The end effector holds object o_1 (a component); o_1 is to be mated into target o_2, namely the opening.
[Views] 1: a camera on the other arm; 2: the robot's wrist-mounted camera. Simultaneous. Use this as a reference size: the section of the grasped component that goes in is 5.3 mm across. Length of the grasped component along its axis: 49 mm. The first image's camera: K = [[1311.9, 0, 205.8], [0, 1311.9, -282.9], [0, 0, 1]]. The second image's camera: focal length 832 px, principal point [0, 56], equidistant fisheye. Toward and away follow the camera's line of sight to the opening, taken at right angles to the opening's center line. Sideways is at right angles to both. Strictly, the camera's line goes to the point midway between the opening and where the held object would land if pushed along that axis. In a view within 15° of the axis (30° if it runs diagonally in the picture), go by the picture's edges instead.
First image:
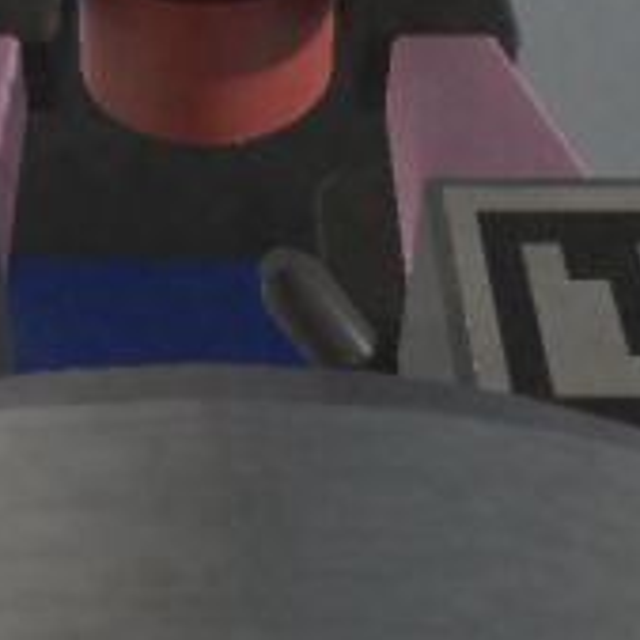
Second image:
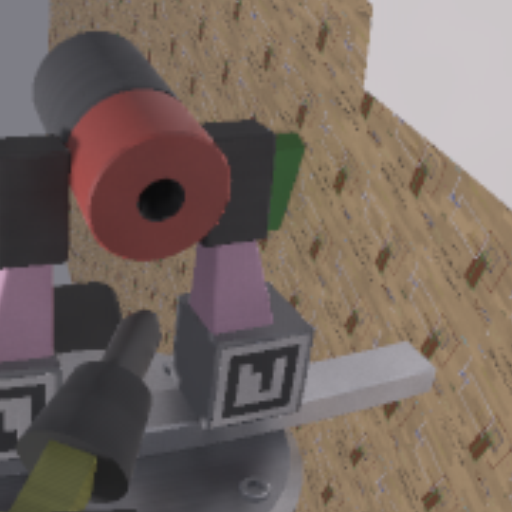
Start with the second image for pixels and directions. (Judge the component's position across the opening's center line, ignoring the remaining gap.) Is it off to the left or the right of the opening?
left

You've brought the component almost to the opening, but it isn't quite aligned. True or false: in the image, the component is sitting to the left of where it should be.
True

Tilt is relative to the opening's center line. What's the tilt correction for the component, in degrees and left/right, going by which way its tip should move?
35.7° left

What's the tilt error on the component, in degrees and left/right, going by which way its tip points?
35.7° right

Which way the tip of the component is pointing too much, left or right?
It points too much to the right.

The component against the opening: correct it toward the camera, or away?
toward the camera

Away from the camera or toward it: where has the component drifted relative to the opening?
Away from it
